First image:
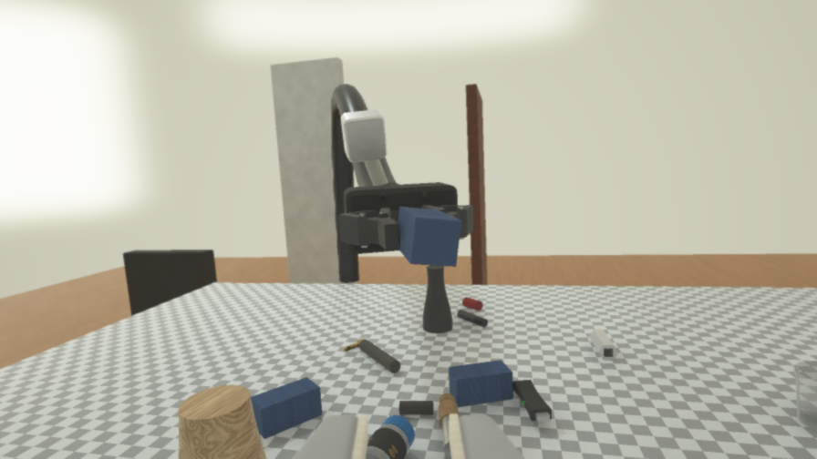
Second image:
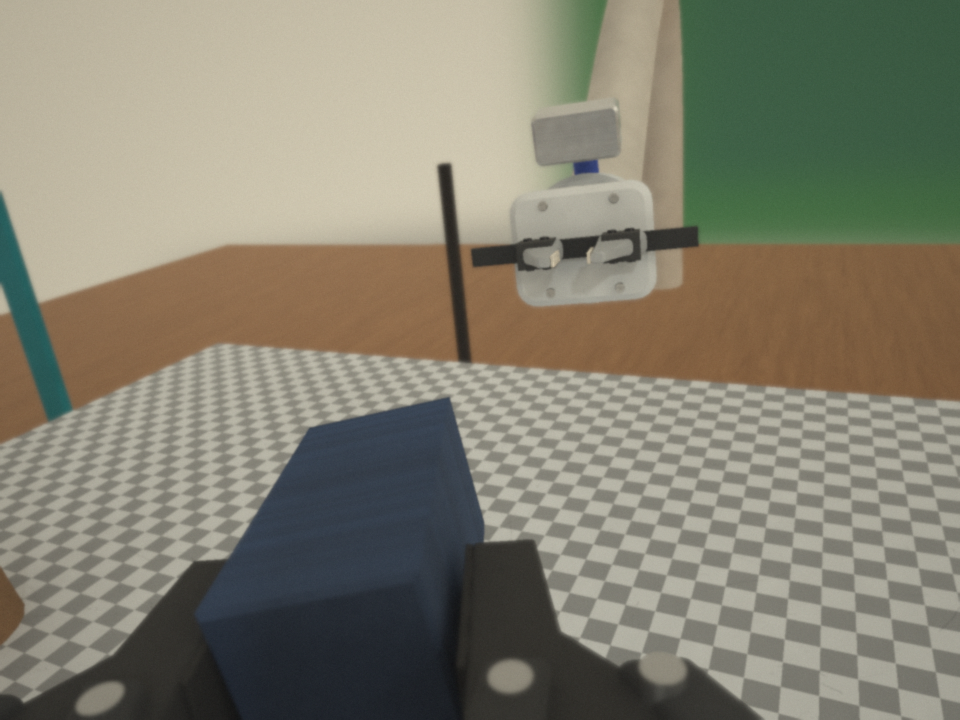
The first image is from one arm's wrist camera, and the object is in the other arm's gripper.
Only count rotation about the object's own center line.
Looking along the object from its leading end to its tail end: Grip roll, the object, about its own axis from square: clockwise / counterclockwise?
Clockwise
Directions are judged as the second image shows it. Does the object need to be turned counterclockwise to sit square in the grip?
No
